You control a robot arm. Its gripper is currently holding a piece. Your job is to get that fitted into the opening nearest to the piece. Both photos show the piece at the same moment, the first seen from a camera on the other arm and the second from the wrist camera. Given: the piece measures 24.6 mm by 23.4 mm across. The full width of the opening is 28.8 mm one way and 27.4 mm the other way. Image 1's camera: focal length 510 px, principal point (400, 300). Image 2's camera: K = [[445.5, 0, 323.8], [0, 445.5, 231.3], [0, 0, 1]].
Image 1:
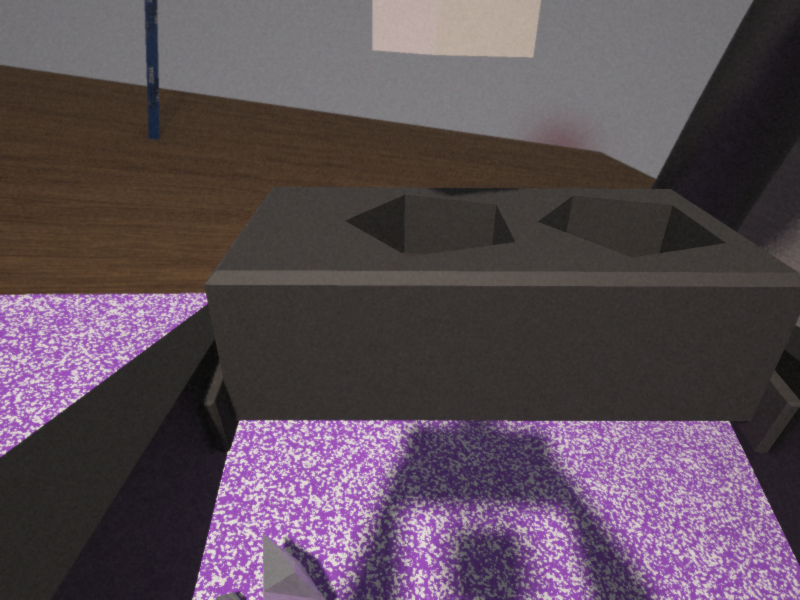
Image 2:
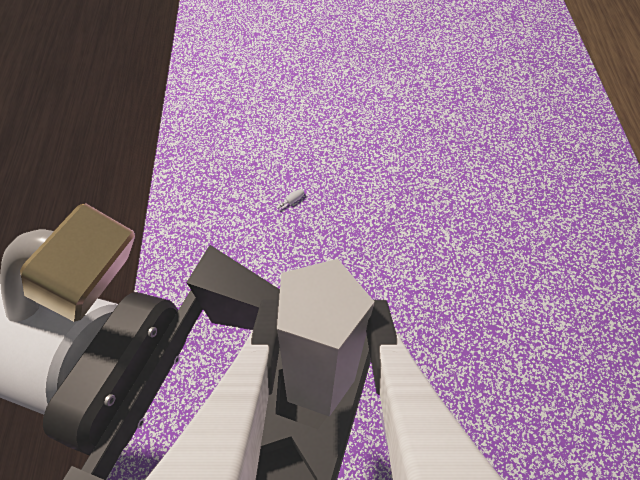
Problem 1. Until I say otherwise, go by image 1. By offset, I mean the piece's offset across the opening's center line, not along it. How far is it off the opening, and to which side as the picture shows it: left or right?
2.2 mm to the right
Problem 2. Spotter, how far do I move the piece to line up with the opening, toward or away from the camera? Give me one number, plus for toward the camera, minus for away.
+6.2 mm
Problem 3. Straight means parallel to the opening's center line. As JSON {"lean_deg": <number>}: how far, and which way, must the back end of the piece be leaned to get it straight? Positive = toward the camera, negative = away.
{"lean_deg": 2}
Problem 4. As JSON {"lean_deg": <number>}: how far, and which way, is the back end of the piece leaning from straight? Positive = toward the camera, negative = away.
{"lean_deg": -2}
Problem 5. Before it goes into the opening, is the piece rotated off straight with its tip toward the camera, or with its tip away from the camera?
It's rotated with its tip toward the camera.
